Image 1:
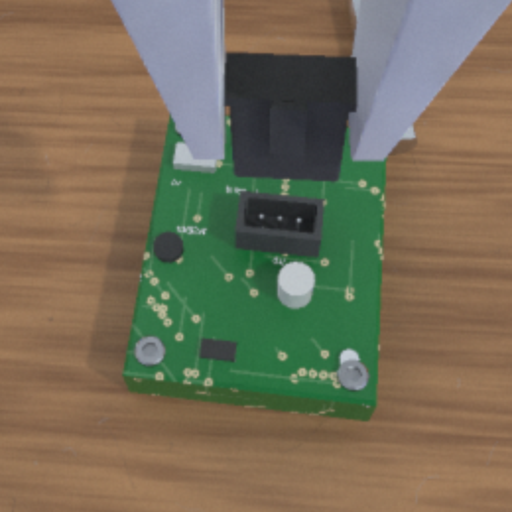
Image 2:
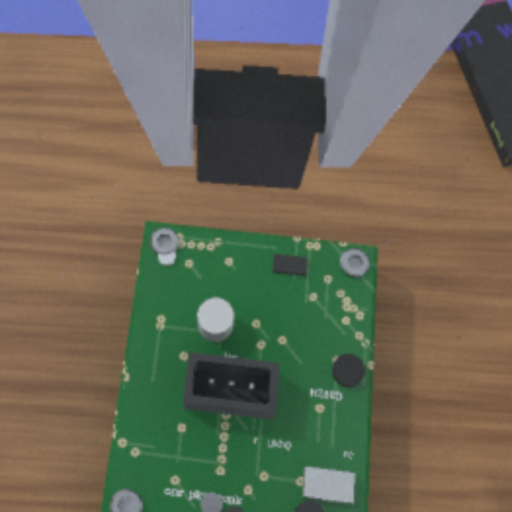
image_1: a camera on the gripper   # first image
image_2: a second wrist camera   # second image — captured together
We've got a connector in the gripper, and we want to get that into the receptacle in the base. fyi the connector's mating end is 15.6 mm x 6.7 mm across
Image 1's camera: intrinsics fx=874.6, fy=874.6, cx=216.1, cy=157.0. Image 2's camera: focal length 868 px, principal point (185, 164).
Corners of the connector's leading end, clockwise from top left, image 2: (199, 142), (301, 149), (300, 190), (195, 182)
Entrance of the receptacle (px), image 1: (280, 215)
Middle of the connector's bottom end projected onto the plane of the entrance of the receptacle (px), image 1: (274, 303)
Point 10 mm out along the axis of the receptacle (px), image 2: (232, 372)
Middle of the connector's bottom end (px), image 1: (287, 160)
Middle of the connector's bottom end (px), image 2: (249, 166)
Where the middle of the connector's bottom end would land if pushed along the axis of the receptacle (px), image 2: (238, 284)
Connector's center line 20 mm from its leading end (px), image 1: (289, 85)
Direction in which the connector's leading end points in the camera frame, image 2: [0.01, 0.41, 0.91]
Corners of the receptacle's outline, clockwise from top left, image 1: (246, 197), (317, 204), (315, 233), (242, 226)
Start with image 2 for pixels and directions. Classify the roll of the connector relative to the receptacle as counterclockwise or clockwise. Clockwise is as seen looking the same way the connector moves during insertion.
Counterclockwise
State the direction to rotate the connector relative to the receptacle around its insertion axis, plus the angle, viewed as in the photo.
clockwise, 3°
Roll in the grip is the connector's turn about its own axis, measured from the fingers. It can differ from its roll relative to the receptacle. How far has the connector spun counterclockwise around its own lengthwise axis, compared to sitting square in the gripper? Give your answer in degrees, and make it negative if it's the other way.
-3
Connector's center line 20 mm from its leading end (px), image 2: (258, 103)
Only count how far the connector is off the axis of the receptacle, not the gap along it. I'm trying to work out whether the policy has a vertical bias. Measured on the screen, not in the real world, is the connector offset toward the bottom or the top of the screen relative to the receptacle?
Top
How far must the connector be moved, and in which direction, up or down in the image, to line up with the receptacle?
21 mm down
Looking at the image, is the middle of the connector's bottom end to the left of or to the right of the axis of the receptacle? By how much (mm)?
Right, 2 mm
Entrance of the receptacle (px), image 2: (231, 382)
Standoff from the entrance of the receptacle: 63 mm
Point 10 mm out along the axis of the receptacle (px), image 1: (281, 195)
